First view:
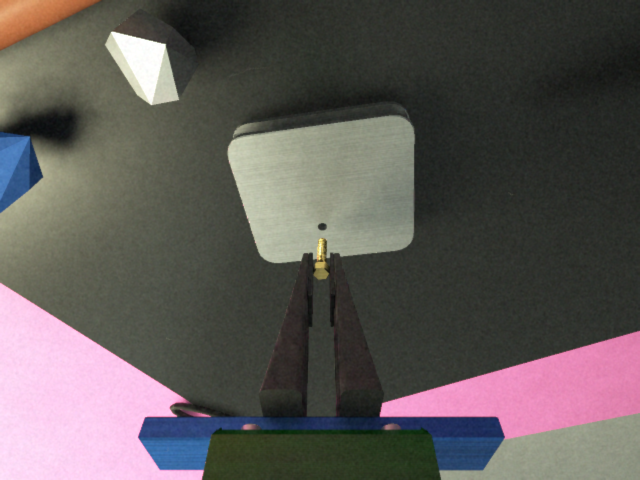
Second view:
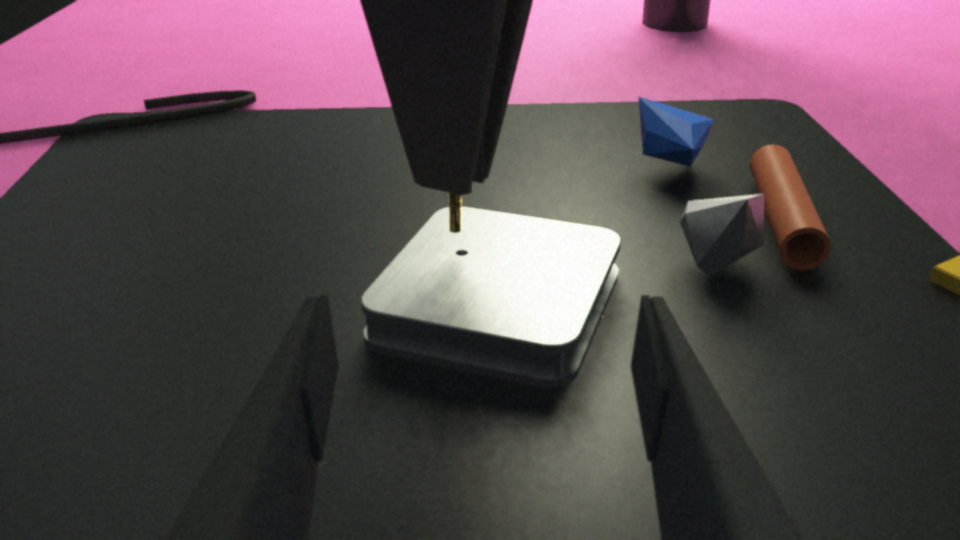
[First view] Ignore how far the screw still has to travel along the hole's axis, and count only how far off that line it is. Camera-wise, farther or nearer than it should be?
Farther
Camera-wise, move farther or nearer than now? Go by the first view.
Nearer
